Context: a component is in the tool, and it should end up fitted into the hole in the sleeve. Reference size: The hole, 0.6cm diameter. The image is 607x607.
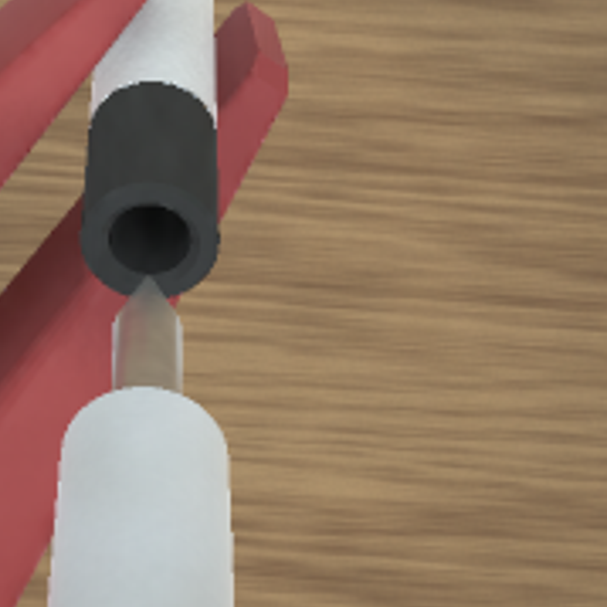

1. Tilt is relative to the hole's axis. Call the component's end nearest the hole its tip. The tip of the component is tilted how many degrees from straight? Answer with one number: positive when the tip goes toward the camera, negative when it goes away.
-5°
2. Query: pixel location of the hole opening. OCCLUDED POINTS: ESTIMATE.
(149, 244)
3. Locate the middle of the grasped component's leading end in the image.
(148, 281)
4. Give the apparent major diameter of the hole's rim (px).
83
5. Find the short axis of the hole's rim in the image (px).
69
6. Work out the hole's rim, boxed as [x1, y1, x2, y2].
[108, 209, 191, 279]
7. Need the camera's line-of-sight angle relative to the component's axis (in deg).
28
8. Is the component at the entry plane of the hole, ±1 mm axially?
No
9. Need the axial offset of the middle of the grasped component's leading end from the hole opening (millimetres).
5.1
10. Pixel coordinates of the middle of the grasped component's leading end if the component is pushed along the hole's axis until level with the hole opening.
(149, 242)
